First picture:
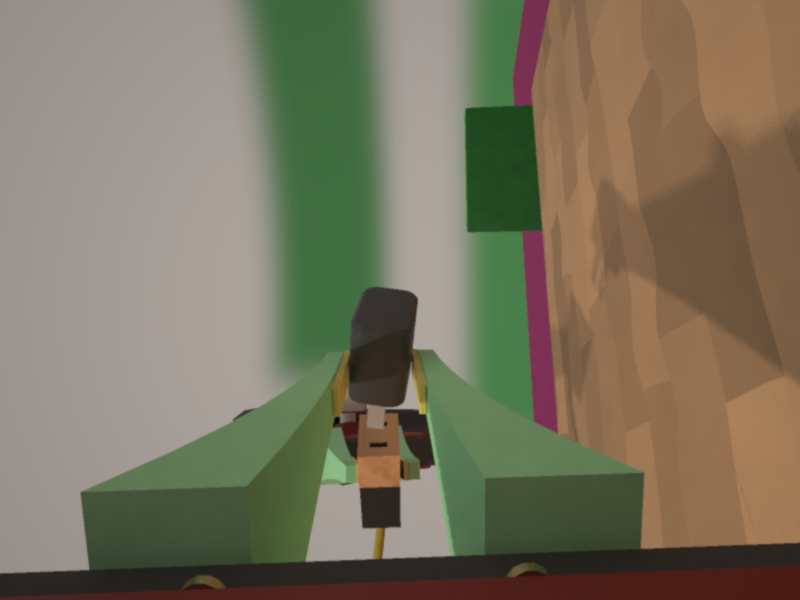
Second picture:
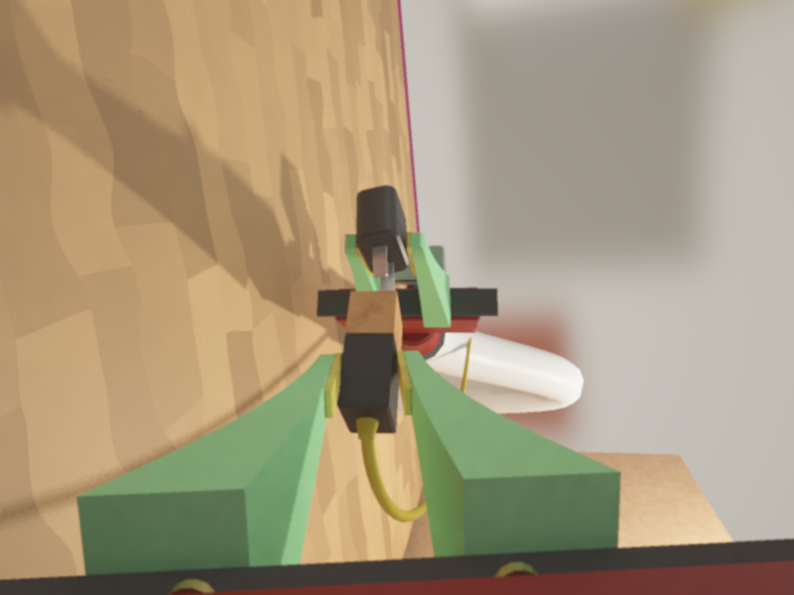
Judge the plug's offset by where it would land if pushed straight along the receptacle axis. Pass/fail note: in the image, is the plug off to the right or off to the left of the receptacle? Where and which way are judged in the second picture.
Off to the right
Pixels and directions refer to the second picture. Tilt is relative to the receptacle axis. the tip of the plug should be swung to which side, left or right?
left
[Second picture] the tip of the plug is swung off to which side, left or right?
right
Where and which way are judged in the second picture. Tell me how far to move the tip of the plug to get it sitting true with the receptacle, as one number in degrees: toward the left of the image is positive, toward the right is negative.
5°
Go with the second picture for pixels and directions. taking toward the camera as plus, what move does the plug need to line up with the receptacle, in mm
+13.4 mm
